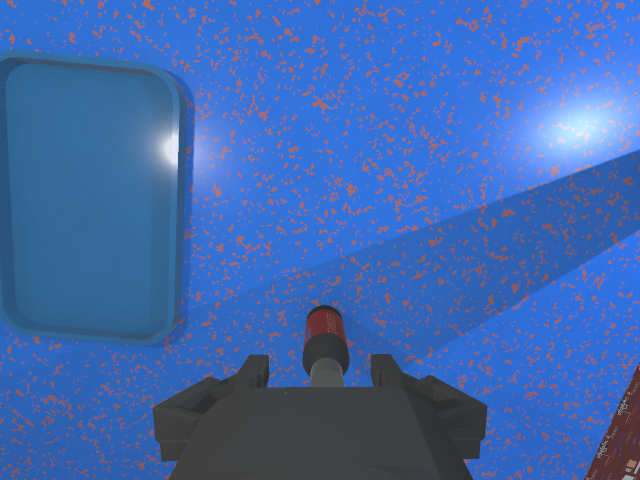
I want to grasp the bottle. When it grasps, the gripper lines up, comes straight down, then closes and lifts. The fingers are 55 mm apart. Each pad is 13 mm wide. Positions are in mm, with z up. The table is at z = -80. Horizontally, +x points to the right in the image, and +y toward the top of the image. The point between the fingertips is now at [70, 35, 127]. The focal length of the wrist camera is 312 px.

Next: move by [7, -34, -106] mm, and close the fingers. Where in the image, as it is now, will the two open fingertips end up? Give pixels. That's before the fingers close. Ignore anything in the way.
[296, 336] and [358, 336]

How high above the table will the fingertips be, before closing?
102 mm

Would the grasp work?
No.
